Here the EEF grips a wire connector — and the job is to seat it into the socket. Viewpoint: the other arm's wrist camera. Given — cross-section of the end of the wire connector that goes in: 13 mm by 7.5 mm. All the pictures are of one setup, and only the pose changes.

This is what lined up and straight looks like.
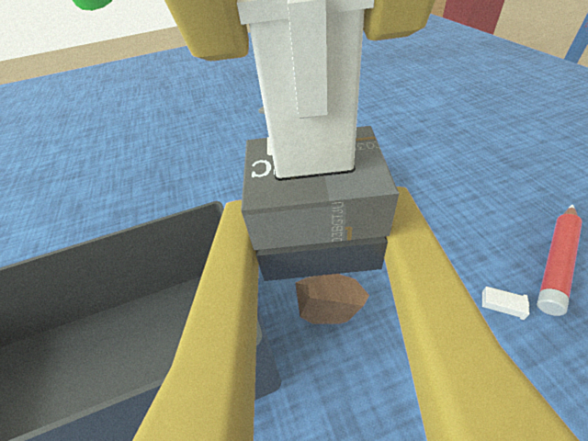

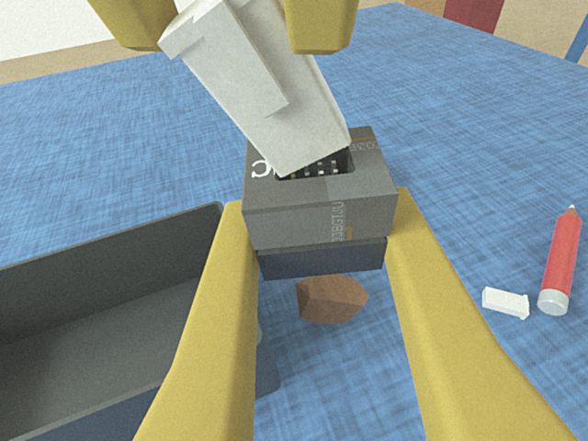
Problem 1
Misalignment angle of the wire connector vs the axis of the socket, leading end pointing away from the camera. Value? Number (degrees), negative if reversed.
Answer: +3
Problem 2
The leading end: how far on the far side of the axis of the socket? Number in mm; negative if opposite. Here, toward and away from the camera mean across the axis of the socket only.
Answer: 0.0
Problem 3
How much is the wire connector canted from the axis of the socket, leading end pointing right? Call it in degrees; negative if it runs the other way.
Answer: +24
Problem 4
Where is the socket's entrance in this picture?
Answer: [313, 161]
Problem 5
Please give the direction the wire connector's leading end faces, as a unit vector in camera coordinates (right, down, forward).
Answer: [0.50, 0.54, 0.68]
